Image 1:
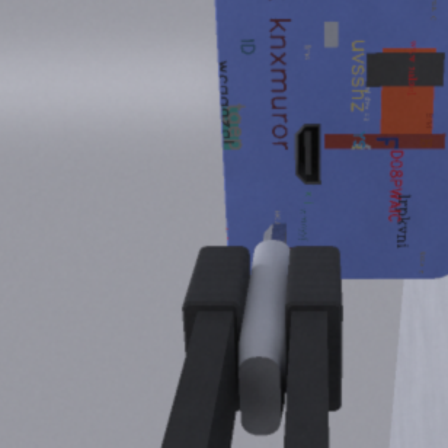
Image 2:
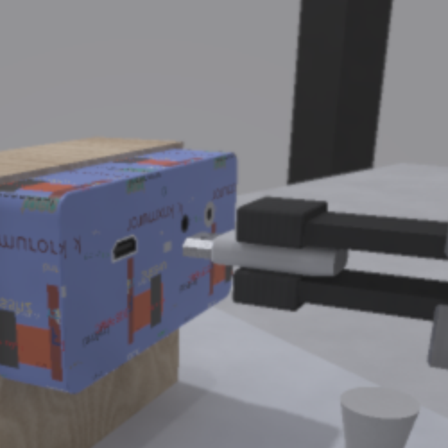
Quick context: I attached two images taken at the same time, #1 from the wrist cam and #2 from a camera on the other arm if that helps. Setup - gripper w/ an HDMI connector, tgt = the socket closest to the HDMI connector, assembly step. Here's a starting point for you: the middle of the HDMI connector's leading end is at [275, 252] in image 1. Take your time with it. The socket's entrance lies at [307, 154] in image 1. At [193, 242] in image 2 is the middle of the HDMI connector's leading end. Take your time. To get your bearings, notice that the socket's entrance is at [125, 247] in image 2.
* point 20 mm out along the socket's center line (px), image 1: [306, 191]
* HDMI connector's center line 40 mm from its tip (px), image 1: [261, 388]
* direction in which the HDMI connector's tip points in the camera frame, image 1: [0.00, -0.32, 0.95]
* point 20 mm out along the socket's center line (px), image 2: [182, 254]
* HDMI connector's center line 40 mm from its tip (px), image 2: [333, 259]
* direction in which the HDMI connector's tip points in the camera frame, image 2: [-0.88, -0.19, 0.44]
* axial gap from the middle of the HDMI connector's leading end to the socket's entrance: 28.0 mm
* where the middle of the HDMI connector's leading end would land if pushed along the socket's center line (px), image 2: [107, 233]
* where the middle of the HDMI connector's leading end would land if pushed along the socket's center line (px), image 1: [282, 193]
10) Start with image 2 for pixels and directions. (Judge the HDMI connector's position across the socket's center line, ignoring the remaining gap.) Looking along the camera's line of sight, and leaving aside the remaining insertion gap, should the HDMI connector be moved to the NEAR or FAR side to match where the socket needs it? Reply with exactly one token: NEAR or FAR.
FAR
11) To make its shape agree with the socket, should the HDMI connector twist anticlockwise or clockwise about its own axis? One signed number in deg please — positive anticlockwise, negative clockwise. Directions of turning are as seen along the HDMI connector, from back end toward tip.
0
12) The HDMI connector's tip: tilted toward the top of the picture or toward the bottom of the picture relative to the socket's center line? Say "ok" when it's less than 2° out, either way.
ok
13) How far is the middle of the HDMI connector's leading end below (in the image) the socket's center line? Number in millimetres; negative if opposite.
-3.7
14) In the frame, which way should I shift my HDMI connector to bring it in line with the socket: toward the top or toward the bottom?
bottom
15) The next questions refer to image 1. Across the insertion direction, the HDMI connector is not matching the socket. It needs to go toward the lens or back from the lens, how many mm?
Toward the lens, 10.8 mm.
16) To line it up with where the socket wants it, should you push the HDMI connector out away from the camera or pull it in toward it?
Pull in
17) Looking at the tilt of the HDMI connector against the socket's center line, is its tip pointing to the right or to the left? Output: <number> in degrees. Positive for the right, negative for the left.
0
